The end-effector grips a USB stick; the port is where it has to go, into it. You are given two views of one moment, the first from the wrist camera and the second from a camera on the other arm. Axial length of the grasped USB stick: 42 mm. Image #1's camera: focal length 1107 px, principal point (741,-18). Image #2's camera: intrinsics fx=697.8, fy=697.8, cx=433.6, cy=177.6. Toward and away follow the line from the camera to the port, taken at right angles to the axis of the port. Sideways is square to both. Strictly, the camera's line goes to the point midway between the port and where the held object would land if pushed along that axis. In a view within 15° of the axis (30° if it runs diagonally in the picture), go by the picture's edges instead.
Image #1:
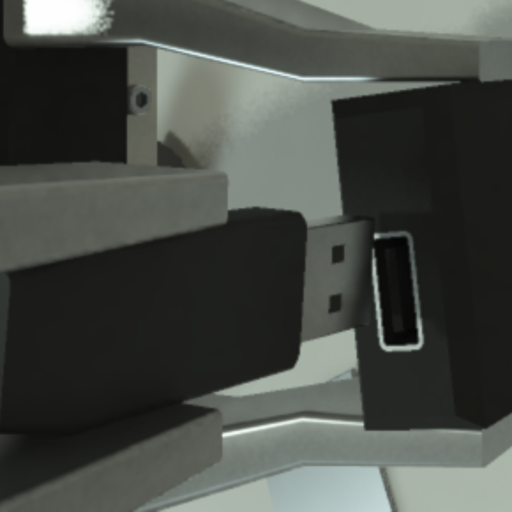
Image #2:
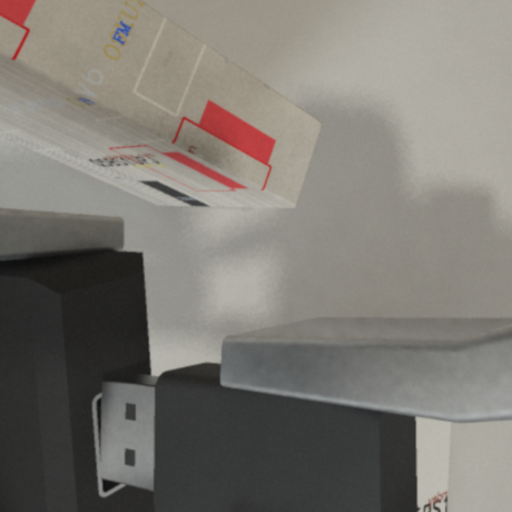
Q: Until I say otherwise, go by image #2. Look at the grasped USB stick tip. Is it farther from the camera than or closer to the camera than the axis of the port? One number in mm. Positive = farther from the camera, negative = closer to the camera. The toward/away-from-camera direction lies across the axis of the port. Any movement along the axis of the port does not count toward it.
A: -3.8
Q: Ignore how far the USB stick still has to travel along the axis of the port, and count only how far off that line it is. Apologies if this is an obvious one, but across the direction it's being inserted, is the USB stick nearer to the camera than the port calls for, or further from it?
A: nearer
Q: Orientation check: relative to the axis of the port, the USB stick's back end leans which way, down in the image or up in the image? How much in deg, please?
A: Up, 1°
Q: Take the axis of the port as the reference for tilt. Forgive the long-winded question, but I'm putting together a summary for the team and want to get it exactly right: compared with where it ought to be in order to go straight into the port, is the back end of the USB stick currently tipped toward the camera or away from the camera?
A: Toward
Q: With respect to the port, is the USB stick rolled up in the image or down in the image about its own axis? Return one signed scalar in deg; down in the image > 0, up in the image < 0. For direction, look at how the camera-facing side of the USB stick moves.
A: -9
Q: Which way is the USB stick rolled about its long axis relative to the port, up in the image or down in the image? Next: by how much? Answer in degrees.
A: Up, 9°
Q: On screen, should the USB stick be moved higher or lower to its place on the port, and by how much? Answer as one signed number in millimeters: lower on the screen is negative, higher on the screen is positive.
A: -1.7 mm
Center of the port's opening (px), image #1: (396,291)
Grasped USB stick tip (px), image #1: (358,268)
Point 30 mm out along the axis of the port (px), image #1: (186,367)
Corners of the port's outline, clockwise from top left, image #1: (373,238), (408,235), (419,344), (384,346)
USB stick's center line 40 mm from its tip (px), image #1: (3,343)
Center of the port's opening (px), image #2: (115,438)
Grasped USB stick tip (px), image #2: (115,424)
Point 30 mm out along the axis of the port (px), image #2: (304,480)
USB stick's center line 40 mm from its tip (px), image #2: (381,470)
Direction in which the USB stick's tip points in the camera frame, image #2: [-0.87, 0.06, 0.49]
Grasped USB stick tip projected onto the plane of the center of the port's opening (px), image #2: (98,420)
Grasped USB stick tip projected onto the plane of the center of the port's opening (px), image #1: (376,262)
